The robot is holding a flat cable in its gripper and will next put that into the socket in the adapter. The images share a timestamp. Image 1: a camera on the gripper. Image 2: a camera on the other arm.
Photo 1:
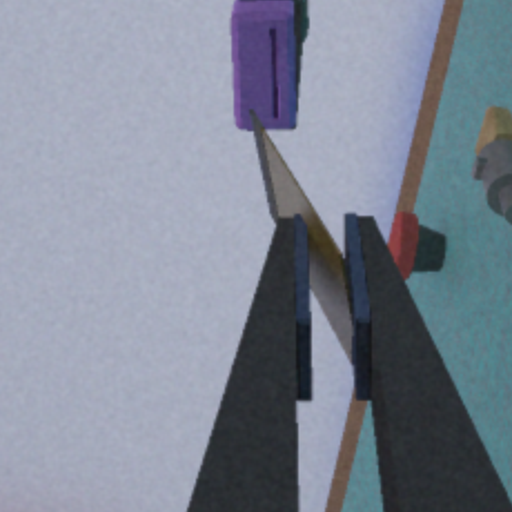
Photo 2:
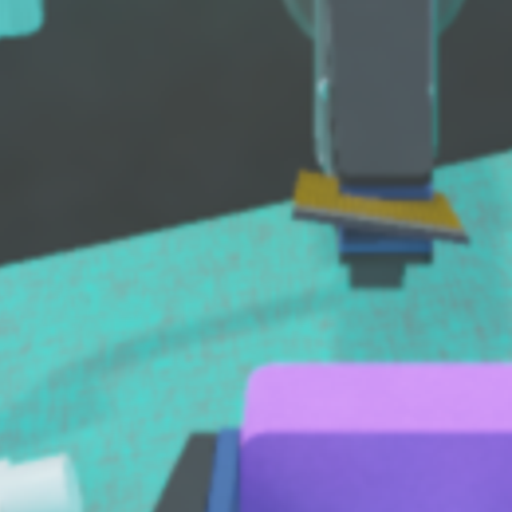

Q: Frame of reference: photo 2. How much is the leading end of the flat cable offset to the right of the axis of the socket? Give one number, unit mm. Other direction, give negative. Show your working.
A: Tip at (380, 229), socket at (406, 449)
Gap along the axis ≈ 55.9 mm
Pushed straight in, it lands at (388, 432)
Its miss has a component of 17.6 px to the left
Scale that way ≈ 9.44 px/mm
Offset = 17.6 / 9.44 = 1.9 mm
So: -1.9
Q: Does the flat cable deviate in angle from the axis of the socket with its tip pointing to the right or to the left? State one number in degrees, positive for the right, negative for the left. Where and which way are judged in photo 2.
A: 1
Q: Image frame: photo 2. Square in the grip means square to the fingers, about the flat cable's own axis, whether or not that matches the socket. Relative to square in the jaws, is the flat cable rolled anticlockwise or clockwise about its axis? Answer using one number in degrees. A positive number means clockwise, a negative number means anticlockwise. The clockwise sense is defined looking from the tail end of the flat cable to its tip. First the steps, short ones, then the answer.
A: Across its tip, its midline runs from (292, 216) to (468, 242)
Square in the fingers, that would run from (291, 230) to (469, 228)
So it's rolled about 9° anticlockwise
So: -9
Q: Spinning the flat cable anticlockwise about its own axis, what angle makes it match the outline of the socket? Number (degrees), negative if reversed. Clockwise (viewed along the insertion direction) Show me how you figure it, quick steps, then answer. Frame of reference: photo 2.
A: Across its tip, its midline runs from (292, 216) to (468, 242)
Matched to the socket, that would run from (291, 230) to (469, 228)
So it's rolled about 9° anticlockwise
So: -9
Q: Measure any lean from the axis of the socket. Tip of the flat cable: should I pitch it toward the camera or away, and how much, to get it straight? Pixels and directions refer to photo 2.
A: Away, 15°
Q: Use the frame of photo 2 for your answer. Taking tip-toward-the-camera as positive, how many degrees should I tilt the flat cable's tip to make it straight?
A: -15 degrees
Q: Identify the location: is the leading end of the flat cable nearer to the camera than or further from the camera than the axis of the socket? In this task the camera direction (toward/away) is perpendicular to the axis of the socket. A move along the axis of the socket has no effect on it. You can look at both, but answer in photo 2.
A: Nearer
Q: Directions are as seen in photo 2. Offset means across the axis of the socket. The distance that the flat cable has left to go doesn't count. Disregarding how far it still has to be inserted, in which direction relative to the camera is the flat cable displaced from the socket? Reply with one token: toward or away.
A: toward
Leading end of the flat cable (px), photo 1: (261, 162)
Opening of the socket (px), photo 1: (274, 74)
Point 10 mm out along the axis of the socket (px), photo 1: (274, 88)
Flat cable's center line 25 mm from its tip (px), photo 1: (293, 218)
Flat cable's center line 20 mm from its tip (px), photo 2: (377, 211)
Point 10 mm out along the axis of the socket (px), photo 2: (403, 404)
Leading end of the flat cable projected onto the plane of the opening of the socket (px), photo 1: (266, 67)
